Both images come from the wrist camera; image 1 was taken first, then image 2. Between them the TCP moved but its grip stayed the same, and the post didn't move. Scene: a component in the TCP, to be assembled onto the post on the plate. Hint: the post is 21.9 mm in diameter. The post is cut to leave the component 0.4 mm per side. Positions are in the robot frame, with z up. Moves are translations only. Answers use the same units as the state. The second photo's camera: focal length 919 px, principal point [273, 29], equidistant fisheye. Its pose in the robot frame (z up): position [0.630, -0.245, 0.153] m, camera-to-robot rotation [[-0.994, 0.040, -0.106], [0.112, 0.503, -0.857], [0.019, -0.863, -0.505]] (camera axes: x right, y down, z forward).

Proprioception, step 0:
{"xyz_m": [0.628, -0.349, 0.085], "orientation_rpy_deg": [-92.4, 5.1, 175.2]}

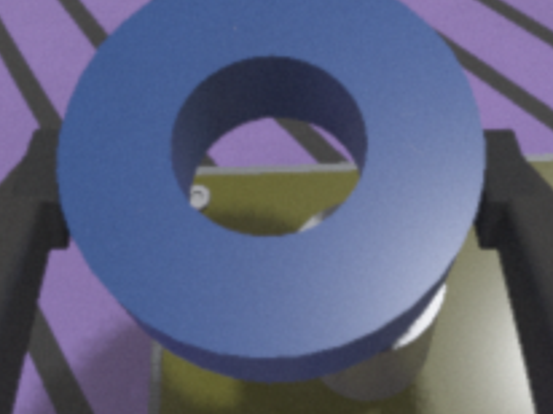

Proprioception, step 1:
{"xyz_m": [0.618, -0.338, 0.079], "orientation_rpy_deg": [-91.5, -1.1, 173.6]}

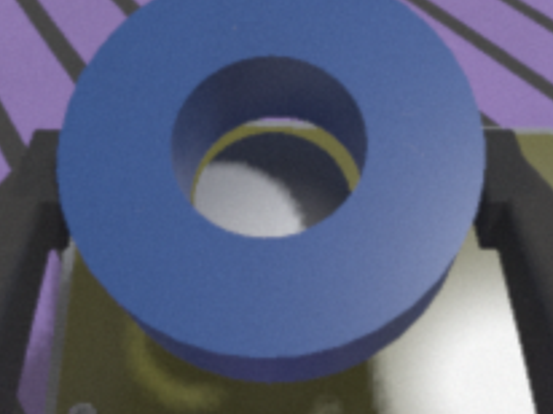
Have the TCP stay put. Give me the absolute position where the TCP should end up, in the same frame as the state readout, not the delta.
[0.618, -0.338, 0.079]
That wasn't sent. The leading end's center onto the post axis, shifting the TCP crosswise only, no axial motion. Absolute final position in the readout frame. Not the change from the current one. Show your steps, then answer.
Now at [0.618, -0.338, 0.079]
Move by [0.000, -0.001, 0.001]
x: 0.618 + 0.000 = 0.618
y: -0.338 - 0.001 = -0.339
z: 0.079 + 0.001 = 0.080
Final answer: [0.618, -0.339, 0.080]
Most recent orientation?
[-91.5, -1.1, 173.6]
